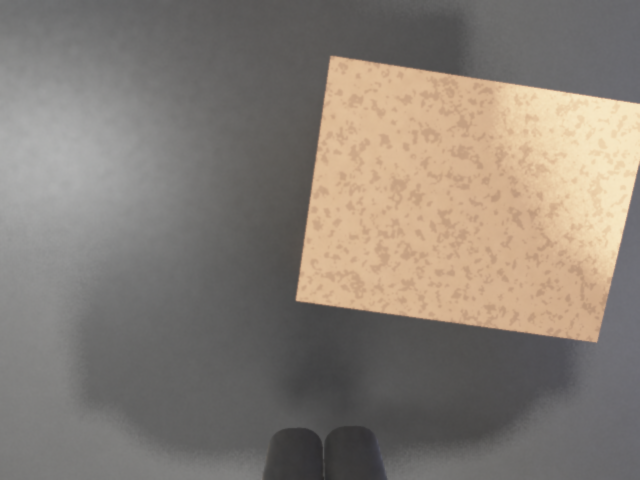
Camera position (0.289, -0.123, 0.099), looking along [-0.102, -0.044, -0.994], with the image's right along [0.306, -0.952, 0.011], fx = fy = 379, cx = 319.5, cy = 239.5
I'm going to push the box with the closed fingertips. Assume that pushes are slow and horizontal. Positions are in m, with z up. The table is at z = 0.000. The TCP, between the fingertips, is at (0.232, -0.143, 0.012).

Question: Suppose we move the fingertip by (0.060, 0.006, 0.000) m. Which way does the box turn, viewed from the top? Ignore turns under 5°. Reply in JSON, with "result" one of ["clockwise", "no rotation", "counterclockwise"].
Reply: {"result": "clockwise"}

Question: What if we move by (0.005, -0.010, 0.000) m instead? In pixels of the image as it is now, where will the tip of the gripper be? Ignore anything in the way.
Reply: (370, 436)
